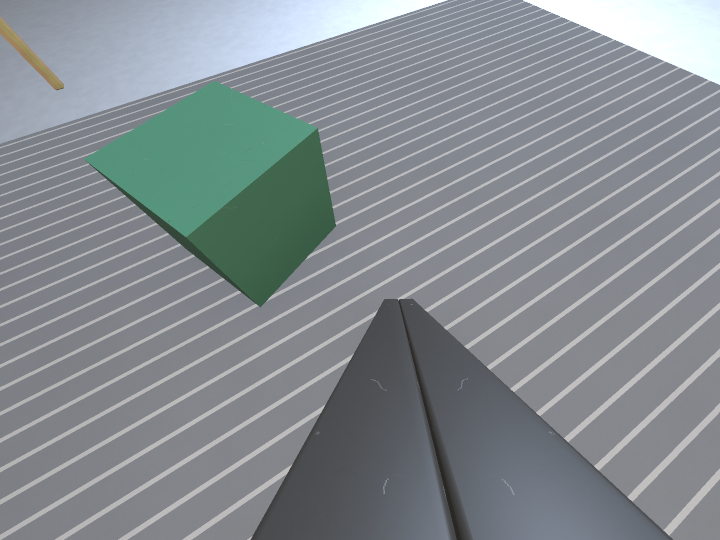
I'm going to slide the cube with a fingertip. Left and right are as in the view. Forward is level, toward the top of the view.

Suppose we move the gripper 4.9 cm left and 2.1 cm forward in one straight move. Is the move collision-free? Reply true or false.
false
